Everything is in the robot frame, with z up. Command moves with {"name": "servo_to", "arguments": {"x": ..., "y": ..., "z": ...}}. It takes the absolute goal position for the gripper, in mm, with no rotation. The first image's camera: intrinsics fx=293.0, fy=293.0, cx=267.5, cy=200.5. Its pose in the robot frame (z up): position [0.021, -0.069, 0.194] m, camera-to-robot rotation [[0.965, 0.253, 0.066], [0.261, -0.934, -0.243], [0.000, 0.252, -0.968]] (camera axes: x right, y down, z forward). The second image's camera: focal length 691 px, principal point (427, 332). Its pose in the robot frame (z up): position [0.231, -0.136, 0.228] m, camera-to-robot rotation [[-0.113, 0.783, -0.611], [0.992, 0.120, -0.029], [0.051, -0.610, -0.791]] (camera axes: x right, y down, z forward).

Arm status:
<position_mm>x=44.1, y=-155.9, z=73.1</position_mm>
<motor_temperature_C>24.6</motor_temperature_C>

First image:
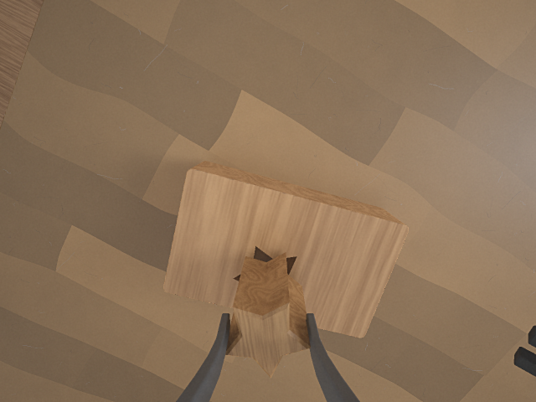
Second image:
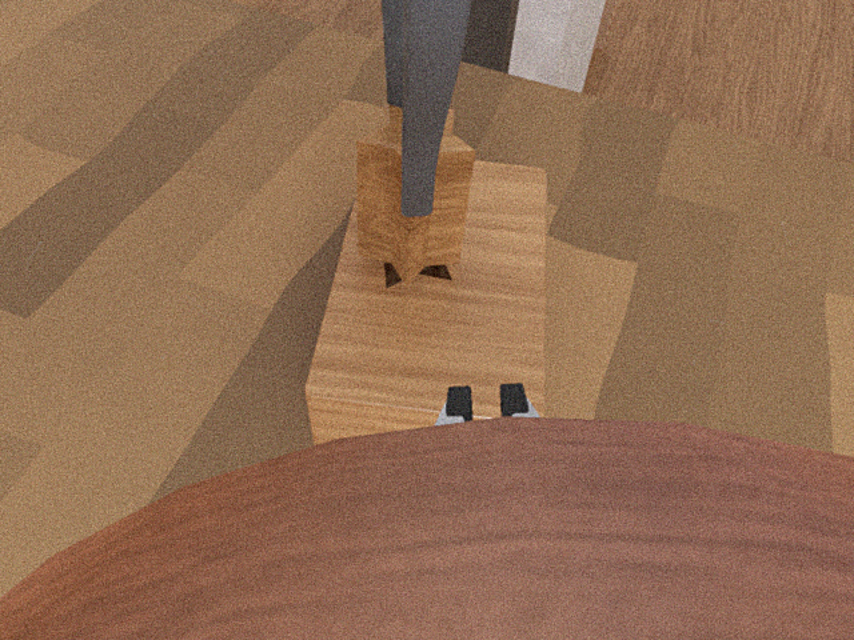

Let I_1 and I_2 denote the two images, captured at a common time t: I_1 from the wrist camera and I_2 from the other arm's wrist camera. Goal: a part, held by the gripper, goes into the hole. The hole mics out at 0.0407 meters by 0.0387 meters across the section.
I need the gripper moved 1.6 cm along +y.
{"name": "servo_to", "arguments": {"x": 44.1, "y": -139.9, "z": 73.1}}
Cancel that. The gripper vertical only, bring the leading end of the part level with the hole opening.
{"name": "servo_to", "arguments": {"x": 44.1, "y": -155.9, "z": 72.3}}
